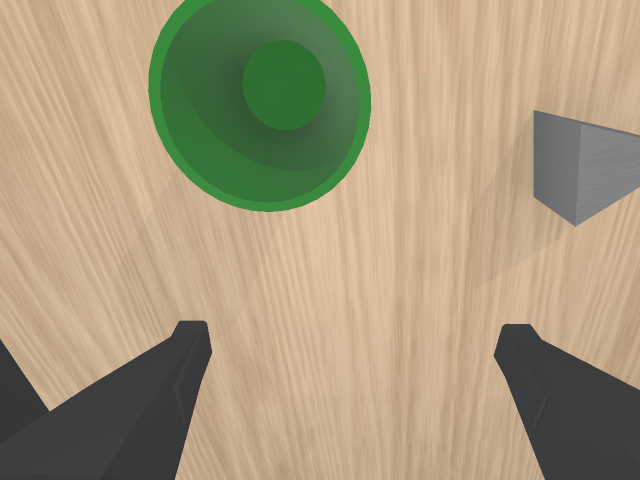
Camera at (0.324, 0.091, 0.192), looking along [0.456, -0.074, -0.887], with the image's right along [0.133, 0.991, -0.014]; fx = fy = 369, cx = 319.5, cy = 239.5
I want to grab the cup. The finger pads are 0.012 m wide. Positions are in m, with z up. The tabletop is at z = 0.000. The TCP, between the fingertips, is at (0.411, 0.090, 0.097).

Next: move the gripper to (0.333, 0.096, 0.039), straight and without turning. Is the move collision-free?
No.
